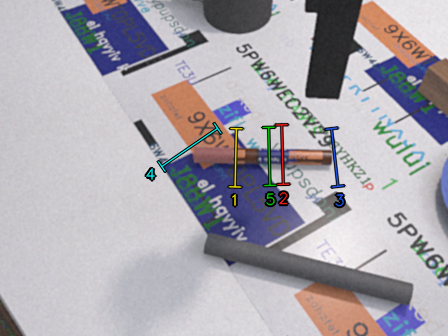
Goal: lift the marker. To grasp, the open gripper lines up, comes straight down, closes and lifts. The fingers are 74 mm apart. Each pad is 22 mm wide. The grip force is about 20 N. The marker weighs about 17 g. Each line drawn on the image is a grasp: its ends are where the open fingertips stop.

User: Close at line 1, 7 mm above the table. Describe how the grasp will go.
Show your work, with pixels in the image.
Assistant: Open fingertips: (236, 128) and (235, 186)
Way in: clear.
The fingers overlap it by 10 mm from their tips.
Width at the pads: 15 mm
Once gripped, the pads press on it head-on.
Weight: about 17 g
Center of mass: (262, 156), 28 mm horizontally from the middle of where it's gripped
The pads can hold that.
Answer: It's held firmly, and lifts cleanly.
